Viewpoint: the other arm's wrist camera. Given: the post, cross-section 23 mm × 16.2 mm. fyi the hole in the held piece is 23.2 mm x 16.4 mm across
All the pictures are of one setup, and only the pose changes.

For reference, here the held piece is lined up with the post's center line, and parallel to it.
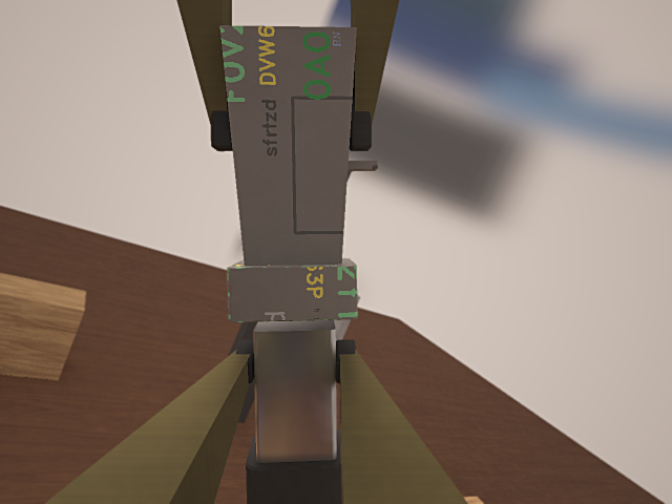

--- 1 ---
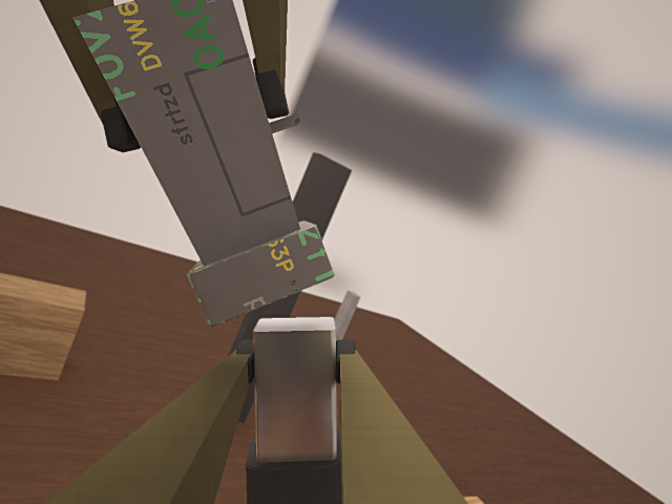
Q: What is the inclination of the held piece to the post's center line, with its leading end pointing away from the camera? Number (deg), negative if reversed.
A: 4.9
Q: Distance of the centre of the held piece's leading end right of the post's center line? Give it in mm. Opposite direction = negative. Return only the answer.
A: -6.9
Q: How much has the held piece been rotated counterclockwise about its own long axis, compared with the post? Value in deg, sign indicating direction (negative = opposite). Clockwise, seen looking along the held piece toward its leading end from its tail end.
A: 8.3

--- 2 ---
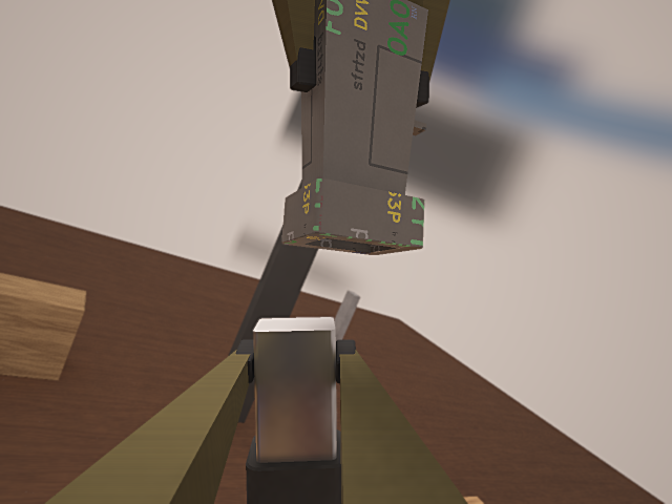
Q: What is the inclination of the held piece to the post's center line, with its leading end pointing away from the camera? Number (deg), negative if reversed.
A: -10.7
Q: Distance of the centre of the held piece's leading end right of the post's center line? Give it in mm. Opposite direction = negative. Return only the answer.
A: 16.4
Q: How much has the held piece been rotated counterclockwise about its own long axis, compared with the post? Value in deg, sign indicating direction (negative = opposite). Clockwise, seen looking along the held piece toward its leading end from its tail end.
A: 23.3

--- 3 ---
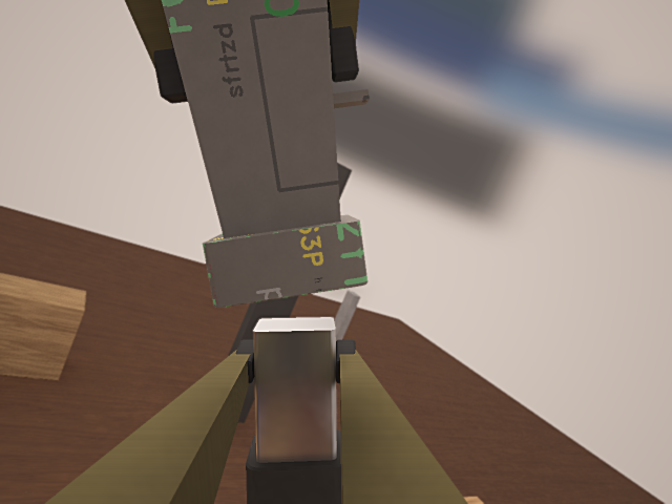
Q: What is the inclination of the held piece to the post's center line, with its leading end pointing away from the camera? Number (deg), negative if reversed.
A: 4.0
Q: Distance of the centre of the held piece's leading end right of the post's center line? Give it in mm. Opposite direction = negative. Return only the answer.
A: -0.5
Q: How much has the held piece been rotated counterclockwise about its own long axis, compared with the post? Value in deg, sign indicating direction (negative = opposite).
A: 1.3
